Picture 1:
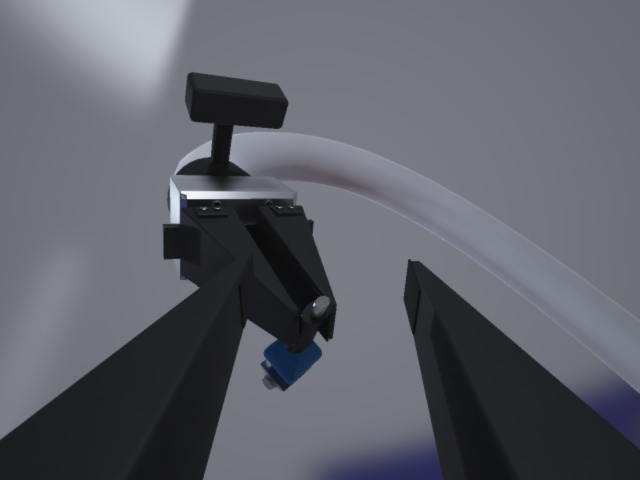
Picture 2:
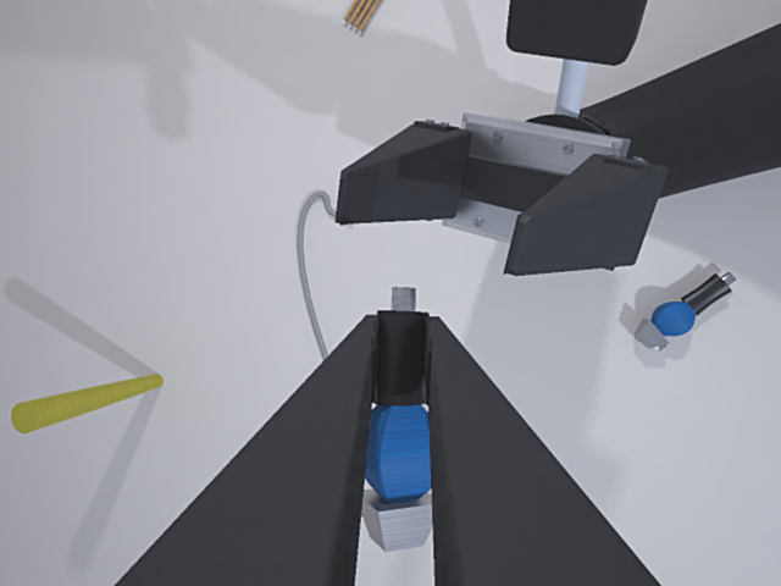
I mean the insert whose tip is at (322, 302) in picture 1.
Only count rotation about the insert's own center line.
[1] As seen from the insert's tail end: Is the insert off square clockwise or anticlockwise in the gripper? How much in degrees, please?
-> Clockwise, 27°
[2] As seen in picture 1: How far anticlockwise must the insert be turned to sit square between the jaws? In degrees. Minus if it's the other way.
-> -27
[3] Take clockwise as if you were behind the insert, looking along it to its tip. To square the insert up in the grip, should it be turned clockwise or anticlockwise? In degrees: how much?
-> Anticlockwise, 27°
